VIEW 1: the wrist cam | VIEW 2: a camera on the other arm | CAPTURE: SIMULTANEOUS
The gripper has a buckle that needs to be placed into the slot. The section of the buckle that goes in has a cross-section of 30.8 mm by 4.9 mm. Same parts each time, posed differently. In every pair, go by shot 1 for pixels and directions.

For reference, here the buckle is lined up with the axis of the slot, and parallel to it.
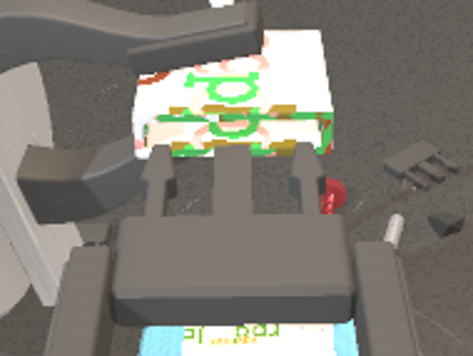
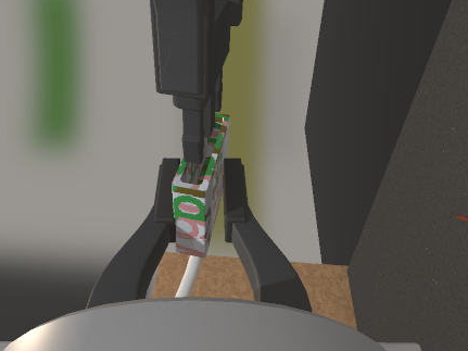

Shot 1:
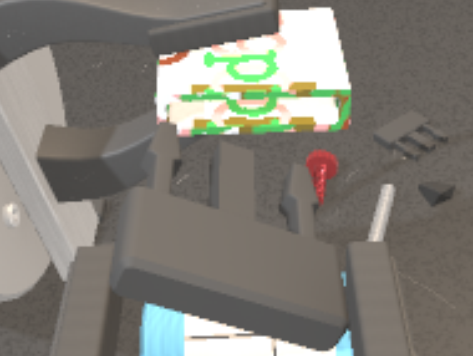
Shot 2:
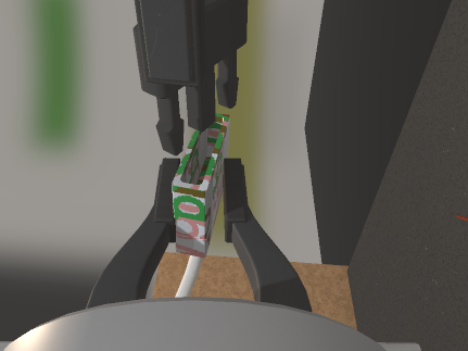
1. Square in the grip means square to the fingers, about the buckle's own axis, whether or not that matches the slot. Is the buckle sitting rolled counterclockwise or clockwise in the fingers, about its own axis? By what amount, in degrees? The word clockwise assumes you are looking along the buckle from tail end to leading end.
23.6° clockwise
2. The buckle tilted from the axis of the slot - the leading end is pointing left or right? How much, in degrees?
1.5° right
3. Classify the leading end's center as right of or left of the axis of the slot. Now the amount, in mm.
4.4 mm left
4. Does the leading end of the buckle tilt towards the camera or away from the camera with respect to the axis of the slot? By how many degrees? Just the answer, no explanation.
1.9° away
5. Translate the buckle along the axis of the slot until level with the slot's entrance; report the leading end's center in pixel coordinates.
[230, 115]
